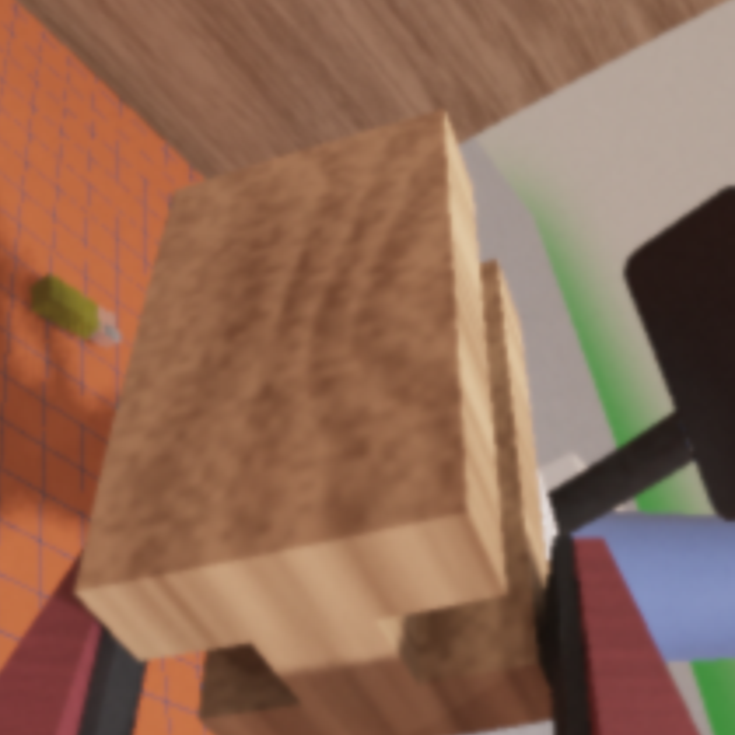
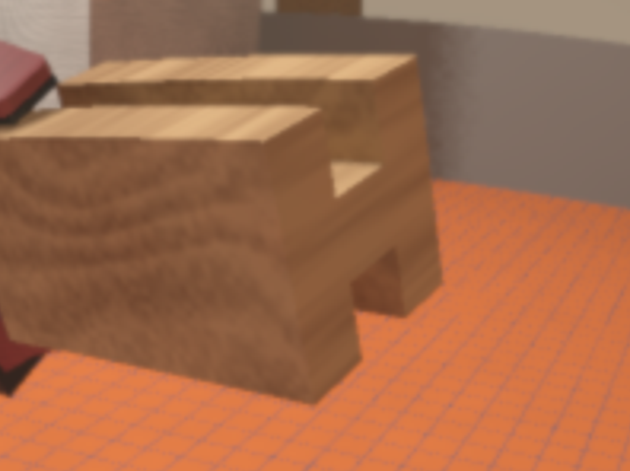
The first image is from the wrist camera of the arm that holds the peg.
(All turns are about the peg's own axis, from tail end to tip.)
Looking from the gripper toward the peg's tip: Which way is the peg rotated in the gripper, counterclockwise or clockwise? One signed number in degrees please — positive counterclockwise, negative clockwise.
18
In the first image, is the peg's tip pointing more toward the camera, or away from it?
Away
